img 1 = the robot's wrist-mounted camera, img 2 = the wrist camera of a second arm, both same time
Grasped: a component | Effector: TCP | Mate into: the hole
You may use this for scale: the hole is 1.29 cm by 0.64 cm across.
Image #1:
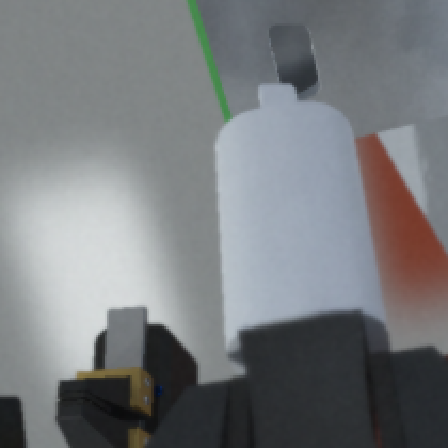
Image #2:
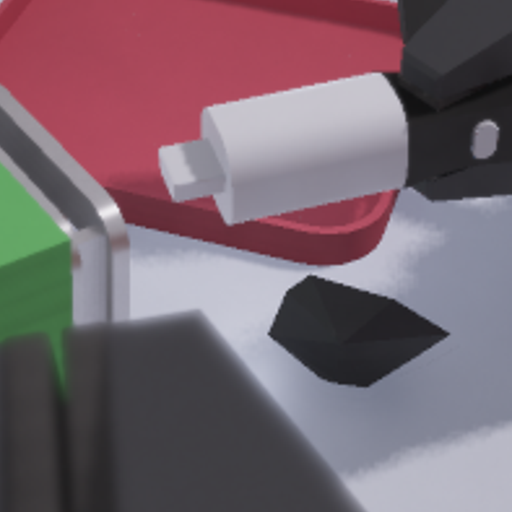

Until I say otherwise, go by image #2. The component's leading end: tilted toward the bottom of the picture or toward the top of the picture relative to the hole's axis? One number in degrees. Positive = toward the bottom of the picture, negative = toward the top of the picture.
-9
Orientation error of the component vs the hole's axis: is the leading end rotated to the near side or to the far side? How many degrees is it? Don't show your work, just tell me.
far side, 16 degrees
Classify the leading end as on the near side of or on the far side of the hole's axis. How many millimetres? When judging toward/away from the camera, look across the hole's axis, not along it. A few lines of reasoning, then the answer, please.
Image #2: leading end at (166, 177), hole at (84, 226)
Image #1: leading end at (283, 112), hole at (296, 64)
Let g be the gap along the axis, d the offset away from image #2's camera, and s the offset downward in image #2
s ≈ -2.9 mm
In image #2 it looks 16.6 mm out along the axis: 0.92 g - 0.38 d = 16.6
In image #1 it looks -3.6 mm across the axis (right is positive): 0.71 d + 0.7 s = -3.6
Solving: g = 17.1 mm, d = -2.2 mm
=> near side, 2.2 mm
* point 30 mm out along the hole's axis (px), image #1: (319, 149)
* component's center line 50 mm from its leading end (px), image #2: (437, 119)
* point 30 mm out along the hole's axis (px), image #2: (228, 171)
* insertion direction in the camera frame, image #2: [-0.85, 0.36, -0.38]
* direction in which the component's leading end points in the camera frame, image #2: [-0.97, 0.22, -0.12]
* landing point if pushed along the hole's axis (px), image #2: (82, 208)
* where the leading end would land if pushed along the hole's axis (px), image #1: (273, 67)
